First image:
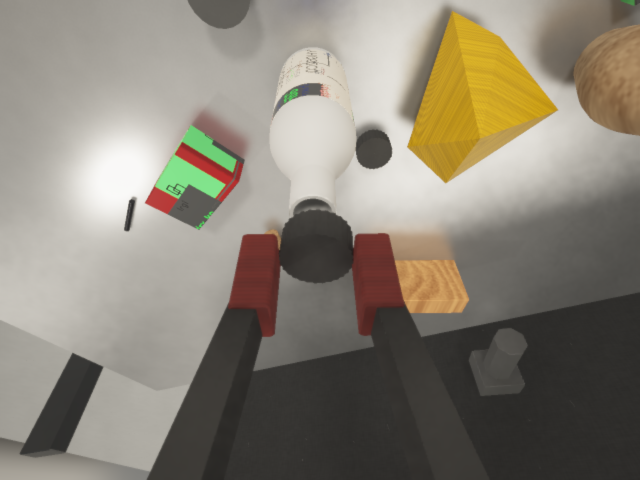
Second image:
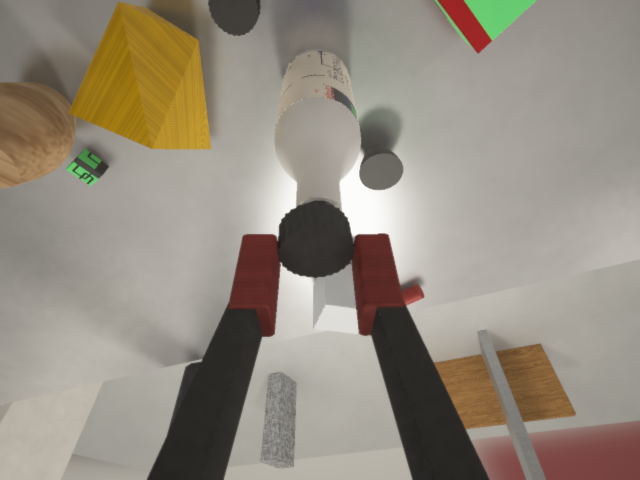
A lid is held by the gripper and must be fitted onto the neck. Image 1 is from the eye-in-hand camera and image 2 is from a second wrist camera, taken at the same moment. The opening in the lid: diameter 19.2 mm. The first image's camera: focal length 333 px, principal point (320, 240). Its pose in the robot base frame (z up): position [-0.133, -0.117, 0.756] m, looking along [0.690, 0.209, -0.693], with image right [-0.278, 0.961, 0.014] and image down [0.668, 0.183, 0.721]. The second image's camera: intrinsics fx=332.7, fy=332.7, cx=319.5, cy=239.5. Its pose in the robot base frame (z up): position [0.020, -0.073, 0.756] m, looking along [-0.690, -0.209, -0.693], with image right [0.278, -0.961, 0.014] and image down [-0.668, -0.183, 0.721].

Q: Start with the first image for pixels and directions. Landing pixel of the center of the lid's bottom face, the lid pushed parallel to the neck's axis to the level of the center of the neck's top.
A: (317, 217)
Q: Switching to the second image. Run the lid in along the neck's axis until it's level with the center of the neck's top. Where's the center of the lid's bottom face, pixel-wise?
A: (314, 211)
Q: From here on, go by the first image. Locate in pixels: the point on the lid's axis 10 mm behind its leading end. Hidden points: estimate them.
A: (316, 258)
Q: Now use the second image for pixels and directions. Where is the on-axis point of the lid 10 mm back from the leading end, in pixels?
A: (316, 251)
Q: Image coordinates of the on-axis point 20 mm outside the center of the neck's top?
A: (319, 257)
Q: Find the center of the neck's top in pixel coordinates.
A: (318, 215)
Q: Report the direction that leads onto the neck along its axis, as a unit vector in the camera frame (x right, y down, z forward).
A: [-0.01, -0.72, 0.69]
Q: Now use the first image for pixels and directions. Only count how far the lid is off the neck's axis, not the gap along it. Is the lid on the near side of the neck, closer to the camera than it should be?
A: No
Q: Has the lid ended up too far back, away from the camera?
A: Yes
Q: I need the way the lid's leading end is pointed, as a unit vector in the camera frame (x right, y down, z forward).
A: [0.04, -0.72, 0.70]
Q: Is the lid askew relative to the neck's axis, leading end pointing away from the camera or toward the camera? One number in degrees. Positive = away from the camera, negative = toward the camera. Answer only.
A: 0.3
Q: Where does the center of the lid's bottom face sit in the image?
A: (317, 236)
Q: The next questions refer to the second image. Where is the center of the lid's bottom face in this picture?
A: (314, 229)
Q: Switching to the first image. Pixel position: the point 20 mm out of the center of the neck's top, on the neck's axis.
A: (312, 256)
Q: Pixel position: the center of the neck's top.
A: (312, 213)
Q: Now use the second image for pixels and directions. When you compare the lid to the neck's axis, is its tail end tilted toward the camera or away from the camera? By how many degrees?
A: away, 0.3°
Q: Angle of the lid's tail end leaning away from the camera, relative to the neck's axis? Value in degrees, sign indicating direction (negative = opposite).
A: 0.3
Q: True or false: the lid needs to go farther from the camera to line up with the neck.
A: True
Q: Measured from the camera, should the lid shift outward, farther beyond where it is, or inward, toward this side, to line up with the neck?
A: Outward
